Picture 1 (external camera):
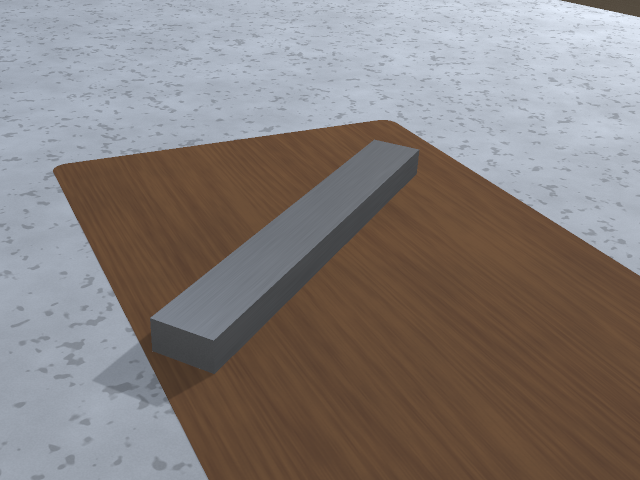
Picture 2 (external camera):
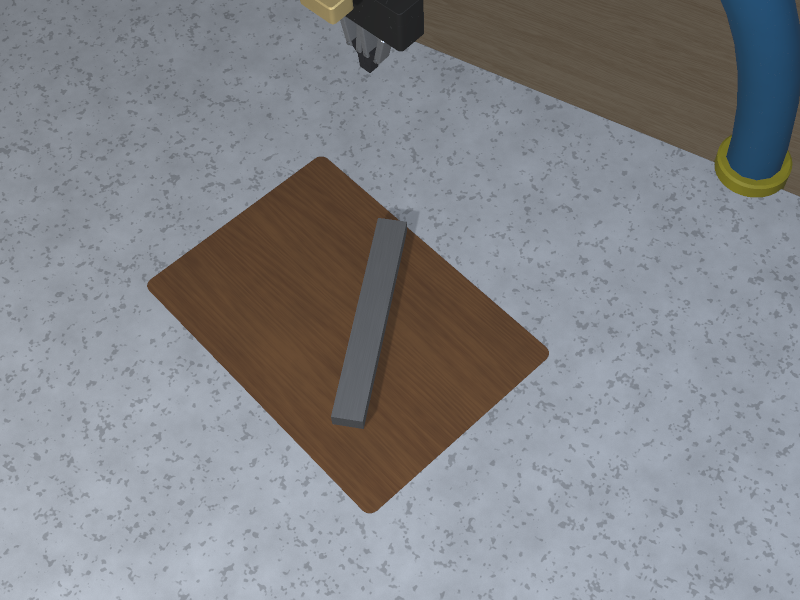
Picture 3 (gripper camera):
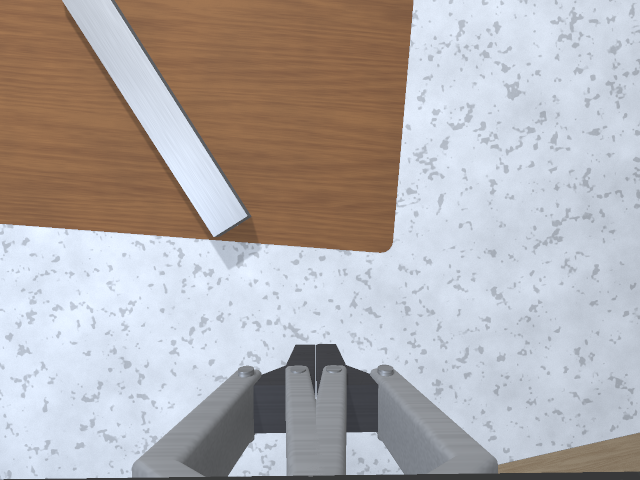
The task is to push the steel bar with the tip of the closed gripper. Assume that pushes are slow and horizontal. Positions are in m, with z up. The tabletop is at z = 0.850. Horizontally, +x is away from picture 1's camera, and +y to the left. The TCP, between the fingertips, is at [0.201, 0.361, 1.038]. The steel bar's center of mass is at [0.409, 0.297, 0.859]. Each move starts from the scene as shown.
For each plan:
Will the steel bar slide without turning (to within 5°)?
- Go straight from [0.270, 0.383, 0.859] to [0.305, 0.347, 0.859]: Yes
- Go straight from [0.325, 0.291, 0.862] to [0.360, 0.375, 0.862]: No
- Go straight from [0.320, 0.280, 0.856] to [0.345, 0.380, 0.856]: No
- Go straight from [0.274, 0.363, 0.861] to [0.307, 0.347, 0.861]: Yes
